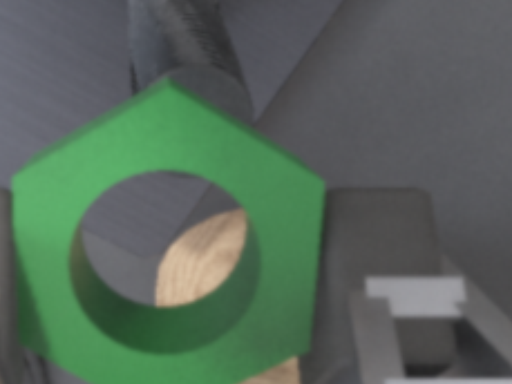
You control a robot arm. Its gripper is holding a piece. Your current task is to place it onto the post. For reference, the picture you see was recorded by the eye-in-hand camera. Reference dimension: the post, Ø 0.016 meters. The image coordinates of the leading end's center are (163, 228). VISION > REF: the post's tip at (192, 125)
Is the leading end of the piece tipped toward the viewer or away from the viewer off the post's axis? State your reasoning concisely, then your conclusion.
If it were straight, the piece would be seen about 30° from end-on
It's seen about 13° from end-on
Its back end leans 30 - 13 = 17° toward the viewer, so its leading end points away from the viewer
Answer: away
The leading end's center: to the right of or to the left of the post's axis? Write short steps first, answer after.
Leading end at (163, 228), post at (192, 125)
Gap along the axis ≈ 26.3 mm
Pushed straight on, it lands at (155, 125)
Its miss has a component of 37.4 px to the left
Scale that way ≈ 7.94 px/mm
Offset = 37.4 / 7.94 = 4.7 mm
Answer: left
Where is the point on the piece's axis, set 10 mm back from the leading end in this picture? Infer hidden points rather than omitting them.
(163, 254)
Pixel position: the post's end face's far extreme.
(198, 176)
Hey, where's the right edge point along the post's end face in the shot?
(250, 117)
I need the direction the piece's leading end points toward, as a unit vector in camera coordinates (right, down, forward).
[0.07, -0.33, 0.94]
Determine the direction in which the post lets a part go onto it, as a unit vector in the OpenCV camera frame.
[0.03, -0.58, 0.81]
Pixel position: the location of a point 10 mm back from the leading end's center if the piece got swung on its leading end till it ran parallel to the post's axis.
(167, 283)
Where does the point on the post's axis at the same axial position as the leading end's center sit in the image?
(210, 229)
